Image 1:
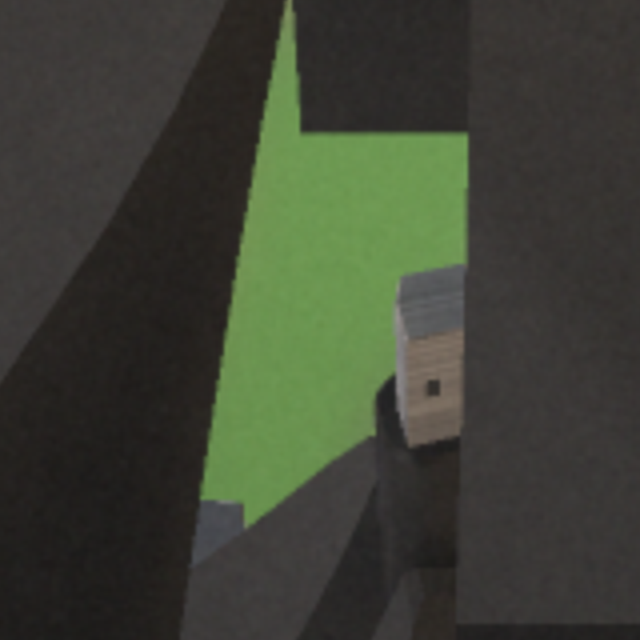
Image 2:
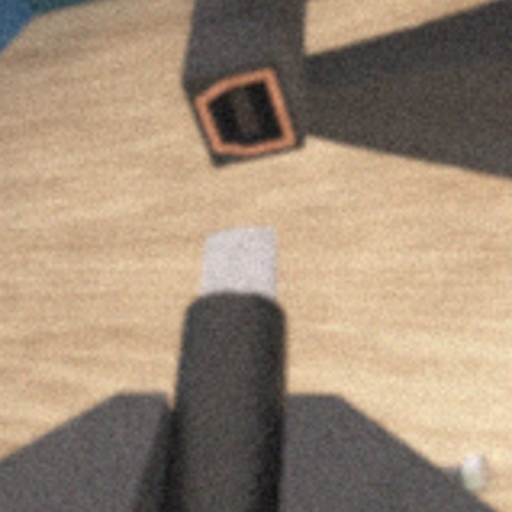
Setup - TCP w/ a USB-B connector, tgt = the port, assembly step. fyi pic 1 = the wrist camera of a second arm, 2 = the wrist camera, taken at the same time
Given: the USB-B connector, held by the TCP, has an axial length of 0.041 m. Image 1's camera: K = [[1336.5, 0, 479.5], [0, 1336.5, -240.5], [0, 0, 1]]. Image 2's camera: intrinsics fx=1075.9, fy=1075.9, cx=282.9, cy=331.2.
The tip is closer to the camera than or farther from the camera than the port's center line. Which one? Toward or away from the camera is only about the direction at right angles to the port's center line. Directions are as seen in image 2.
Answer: Farther
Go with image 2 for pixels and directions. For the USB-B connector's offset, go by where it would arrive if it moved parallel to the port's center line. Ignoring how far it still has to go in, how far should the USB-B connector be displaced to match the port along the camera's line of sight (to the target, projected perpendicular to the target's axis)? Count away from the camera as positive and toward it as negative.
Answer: -3.5 mm
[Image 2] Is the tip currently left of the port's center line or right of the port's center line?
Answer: Right
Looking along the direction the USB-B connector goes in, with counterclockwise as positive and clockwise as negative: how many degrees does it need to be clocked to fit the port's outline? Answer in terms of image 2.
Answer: 15°
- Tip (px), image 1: x=442, y=298
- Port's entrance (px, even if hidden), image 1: x=392, y=84
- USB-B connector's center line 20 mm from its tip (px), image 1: x=445, y=470
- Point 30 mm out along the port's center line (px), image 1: x=400, y=374
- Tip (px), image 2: x=242, y=255
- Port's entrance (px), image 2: x=244, y=116
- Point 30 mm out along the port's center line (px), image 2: x=230, y=279
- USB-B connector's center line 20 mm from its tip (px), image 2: x=232, y=391
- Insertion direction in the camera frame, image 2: [0.02, -0.68, 0.73]
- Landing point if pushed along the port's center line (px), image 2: x=250, y=142
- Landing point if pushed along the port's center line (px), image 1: x=439, y=81
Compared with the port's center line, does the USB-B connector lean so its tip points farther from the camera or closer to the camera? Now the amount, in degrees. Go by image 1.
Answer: 0°
